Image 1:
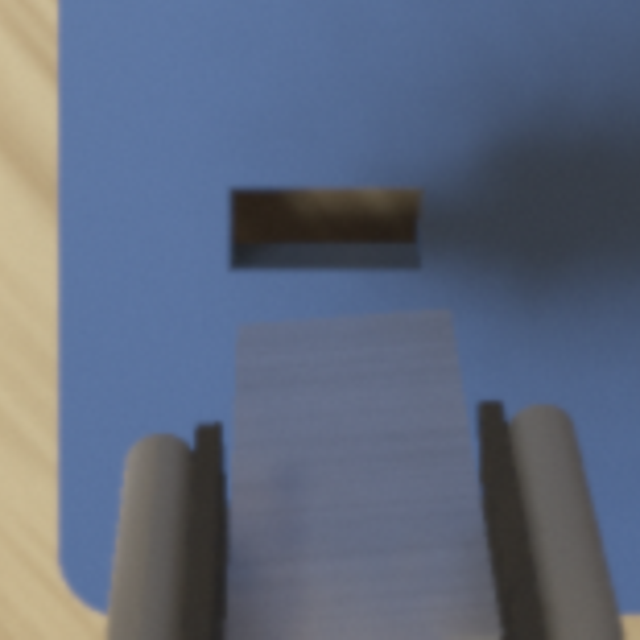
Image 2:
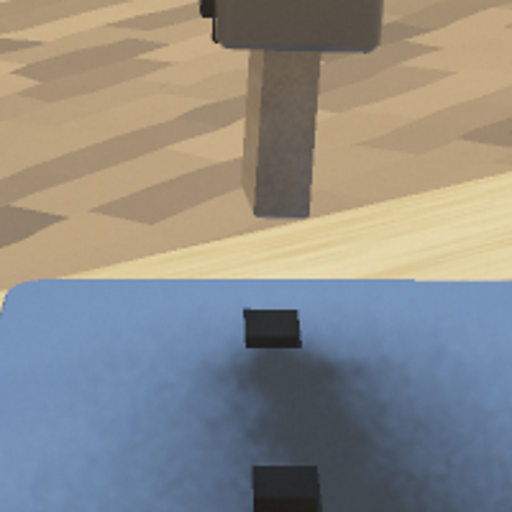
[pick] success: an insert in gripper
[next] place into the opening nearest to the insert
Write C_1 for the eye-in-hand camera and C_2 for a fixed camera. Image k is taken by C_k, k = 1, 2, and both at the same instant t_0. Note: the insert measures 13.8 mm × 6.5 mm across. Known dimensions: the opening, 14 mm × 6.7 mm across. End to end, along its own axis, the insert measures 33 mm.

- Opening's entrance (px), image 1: (326, 229)
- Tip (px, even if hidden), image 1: (346, 357)
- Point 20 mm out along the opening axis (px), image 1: (336, 395)
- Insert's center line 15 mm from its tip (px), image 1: (354, 497)
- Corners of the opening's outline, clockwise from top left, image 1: (230, 187), (424, 188), (420, 270), (228, 270)
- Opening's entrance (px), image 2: (272, 327)
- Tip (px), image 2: (274, 203)
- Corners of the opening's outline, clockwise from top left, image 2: (243, 309), (297, 309), (302, 347), (245, 347)
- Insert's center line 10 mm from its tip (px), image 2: (279, 121)
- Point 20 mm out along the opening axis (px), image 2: (274, 169)
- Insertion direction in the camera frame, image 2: [0.02, 0.95, 0.30]
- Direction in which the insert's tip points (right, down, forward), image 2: [-0.03, 0.96, 0.29]
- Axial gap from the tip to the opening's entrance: 16 mm
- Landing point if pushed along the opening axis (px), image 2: (272, 330)
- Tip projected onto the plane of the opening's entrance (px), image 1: (337, 229)
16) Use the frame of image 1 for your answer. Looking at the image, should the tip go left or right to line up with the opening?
Left
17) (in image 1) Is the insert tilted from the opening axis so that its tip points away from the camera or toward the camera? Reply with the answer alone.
Away
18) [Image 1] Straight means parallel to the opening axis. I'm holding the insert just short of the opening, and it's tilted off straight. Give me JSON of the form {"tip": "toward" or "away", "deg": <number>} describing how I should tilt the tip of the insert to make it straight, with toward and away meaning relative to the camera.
{"tip": "toward", "deg": 3}
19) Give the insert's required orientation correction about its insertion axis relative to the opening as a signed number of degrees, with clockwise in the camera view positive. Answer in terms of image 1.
5°
